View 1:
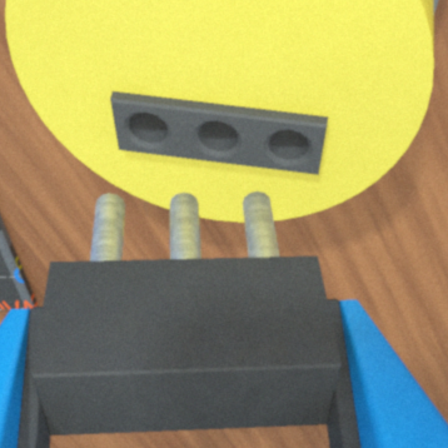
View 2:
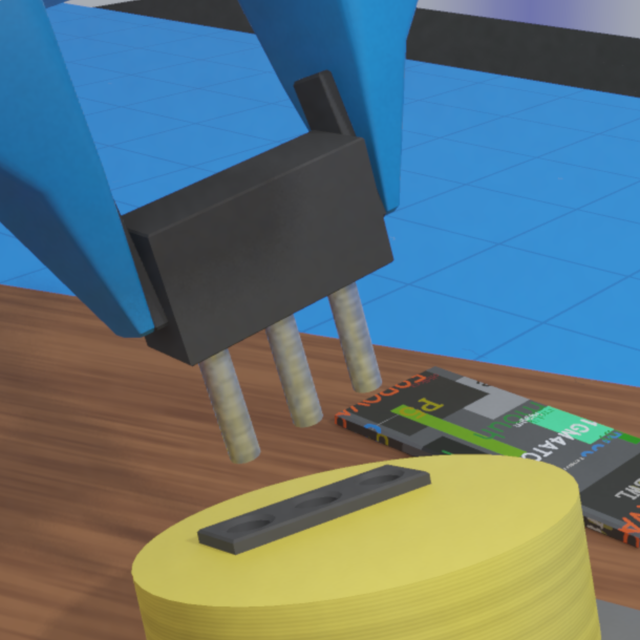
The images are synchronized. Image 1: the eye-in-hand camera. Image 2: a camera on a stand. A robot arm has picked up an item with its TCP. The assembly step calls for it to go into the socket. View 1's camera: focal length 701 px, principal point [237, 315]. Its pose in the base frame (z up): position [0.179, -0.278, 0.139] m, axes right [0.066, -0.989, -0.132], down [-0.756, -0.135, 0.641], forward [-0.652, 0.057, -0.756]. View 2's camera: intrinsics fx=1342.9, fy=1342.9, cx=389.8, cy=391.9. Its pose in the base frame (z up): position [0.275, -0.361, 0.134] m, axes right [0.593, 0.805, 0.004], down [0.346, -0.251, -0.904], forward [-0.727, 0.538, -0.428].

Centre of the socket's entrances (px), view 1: [217, 139]
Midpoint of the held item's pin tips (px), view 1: [184, 203]
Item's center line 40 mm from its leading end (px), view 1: [189, 401]
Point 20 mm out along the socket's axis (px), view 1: [196, 231]
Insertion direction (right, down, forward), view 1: [0.15, -0.84, 0.53]
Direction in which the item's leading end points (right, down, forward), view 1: [-0.07, -0.73, 0.68]
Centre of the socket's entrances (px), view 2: [315, 499]
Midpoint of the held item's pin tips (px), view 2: [308, 419]
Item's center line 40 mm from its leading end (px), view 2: [236, 179]
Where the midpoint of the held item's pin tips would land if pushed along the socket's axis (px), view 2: [321, 489]
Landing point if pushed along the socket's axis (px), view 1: [196, 154]
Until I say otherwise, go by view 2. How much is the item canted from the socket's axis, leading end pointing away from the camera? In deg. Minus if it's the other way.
15
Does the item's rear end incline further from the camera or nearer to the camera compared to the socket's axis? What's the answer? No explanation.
Nearer
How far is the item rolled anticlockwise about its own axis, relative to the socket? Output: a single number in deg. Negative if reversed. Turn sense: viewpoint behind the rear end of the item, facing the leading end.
0
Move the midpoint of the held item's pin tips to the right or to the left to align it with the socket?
Left
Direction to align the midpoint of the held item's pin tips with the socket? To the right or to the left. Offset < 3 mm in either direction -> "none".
none
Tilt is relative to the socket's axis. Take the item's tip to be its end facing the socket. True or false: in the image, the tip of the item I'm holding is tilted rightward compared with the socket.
True
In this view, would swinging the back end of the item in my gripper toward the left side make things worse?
Yes
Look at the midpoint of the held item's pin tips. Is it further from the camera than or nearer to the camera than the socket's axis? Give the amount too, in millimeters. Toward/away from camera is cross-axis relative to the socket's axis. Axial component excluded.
Further, 5.3 mm
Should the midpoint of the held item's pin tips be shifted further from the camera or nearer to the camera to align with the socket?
Nearer
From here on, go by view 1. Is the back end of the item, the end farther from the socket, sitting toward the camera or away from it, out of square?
Toward the camera
